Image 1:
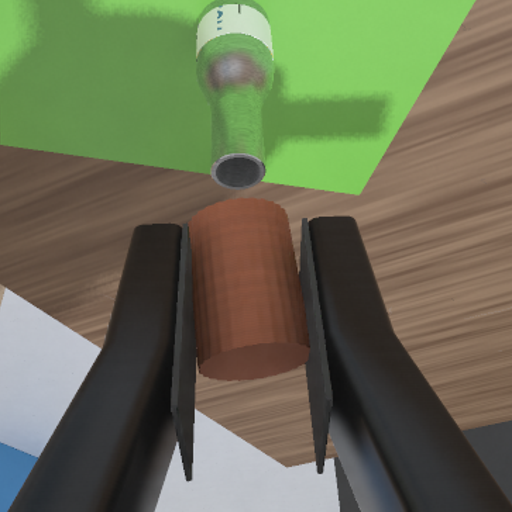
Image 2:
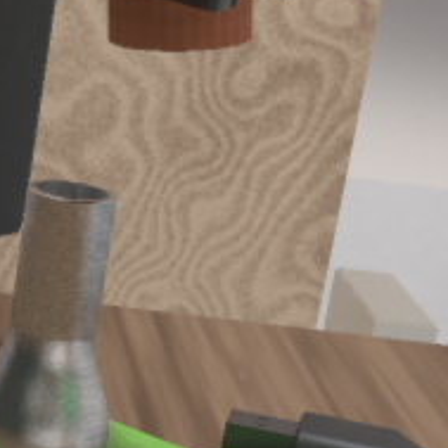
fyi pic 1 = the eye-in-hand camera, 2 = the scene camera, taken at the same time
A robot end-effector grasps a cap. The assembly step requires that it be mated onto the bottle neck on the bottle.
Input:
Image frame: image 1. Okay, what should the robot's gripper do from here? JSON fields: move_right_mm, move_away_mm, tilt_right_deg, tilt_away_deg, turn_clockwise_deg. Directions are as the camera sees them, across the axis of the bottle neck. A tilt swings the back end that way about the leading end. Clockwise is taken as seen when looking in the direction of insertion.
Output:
{"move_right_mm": 0.4, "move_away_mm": 11.1, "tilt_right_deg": -5, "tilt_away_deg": -8, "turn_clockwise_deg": 0}
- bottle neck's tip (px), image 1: (238, 172)
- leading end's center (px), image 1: (237, 224)
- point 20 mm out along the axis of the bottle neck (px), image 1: (240, 249)
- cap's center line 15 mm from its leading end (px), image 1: (248, 303)
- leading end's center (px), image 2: (179, 38)
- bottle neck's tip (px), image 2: (73, 190)
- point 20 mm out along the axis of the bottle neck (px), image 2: (96, 38)
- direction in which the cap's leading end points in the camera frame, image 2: [0.03, 0.92, 0.39]
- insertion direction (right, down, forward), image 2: [-0.13, 0.92, 0.36]
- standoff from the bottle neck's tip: 0.022 m
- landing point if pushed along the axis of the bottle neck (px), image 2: (152, 208)
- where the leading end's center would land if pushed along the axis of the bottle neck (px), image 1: (235, 137)
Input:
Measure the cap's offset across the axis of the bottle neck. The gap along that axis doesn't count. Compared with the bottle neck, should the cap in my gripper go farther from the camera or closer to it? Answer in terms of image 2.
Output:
It should go farther from the camera.
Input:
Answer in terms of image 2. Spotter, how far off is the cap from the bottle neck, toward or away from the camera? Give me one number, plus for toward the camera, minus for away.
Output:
+3 mm
